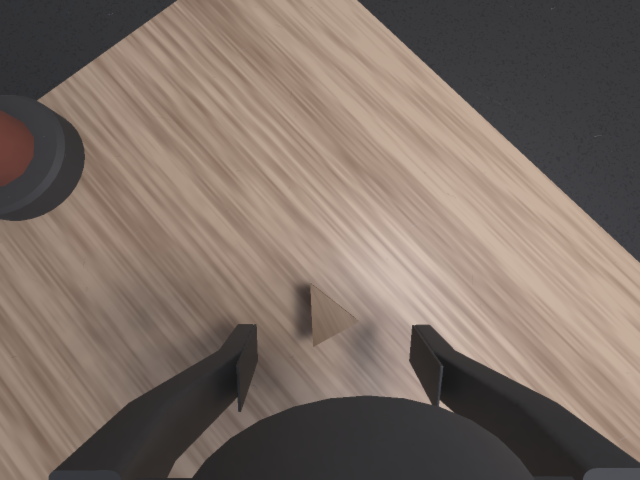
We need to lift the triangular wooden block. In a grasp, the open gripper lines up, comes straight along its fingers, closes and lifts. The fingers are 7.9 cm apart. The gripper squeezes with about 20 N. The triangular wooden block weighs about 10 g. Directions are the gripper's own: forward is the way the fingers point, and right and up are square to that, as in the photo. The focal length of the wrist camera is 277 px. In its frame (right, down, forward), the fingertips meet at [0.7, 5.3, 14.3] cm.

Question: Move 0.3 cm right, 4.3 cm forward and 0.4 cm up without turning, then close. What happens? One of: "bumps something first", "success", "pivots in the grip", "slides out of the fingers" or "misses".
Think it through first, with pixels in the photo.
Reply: Open fingertips: [275, 301] and [393, 302]
Their height above the table: 1.5 cm
Way in: clear.
The fingers overlap it by 2.4 cm from their tips.
Width at the pads: 2.8 cm
Once gripped, the pads press on it head-on.
Weight: about 10 g
Center of mass: [326, 313]
The pads can hold that.
Answer: success

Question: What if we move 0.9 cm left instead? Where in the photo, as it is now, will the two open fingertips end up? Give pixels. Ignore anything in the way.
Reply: [239, 342] and [392, 343]

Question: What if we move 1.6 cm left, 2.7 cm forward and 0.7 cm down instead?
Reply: [240, 328] and [369, 329]
